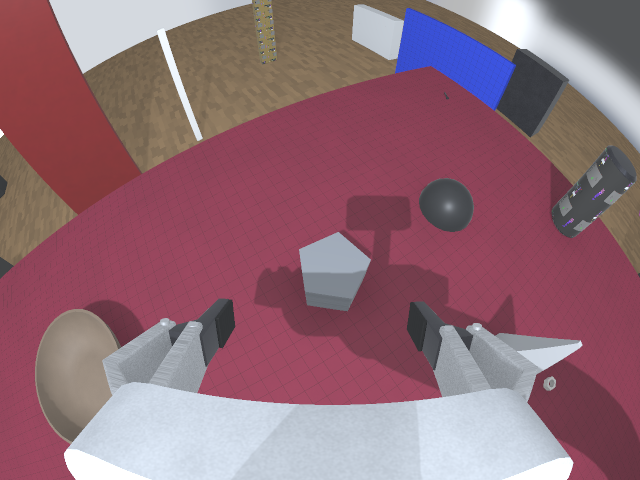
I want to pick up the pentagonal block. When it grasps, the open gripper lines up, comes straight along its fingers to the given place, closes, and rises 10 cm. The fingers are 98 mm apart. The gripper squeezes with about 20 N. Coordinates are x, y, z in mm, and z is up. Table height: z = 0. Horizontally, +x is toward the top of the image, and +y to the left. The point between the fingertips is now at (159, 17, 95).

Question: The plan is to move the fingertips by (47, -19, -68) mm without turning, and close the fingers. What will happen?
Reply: It's held firmly, and lifts cleanly.

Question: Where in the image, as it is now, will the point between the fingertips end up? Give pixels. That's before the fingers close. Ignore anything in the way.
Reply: (344, 279)

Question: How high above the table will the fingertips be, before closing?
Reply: 27 mm

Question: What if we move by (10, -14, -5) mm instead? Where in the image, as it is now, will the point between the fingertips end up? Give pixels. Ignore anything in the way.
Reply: (345, 301)

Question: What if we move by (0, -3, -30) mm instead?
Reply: (325, 327)

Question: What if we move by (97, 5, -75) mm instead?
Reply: (315, 231)

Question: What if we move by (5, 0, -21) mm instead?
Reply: (321, 316)
